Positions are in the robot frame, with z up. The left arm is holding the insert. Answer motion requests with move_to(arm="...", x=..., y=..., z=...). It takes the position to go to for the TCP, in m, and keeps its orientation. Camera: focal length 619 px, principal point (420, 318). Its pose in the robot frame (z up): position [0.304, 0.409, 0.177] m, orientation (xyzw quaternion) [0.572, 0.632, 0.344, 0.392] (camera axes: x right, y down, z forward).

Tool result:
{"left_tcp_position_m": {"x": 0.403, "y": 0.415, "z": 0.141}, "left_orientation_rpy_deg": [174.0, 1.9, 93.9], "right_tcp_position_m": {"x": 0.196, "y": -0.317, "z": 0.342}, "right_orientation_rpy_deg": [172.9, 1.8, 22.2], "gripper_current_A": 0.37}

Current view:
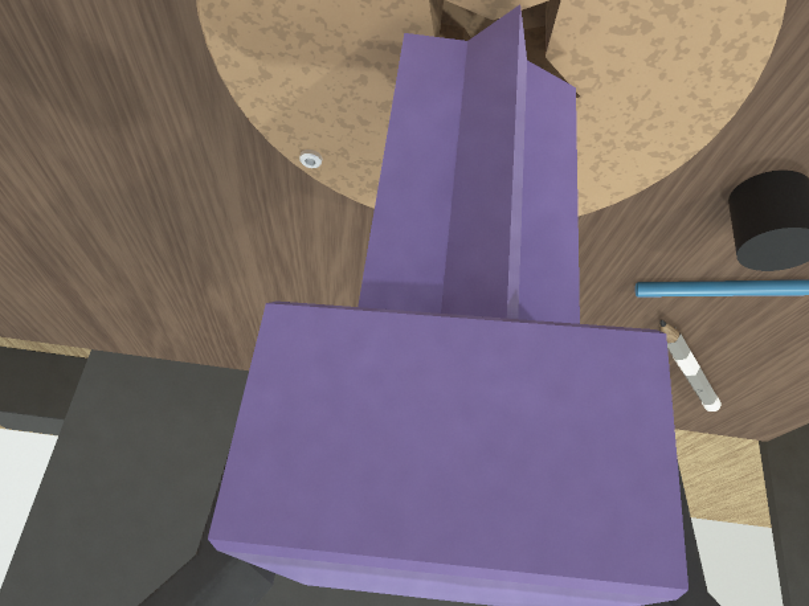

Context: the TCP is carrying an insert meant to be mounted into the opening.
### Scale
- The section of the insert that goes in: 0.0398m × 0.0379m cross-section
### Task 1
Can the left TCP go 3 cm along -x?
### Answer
move_to(arm="left", x=0.373, y=0.415, z=0.141)
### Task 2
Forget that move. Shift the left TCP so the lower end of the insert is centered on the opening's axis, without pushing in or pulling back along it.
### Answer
move_to(arm="left", x=0.406, y=0.417, z=0.141)
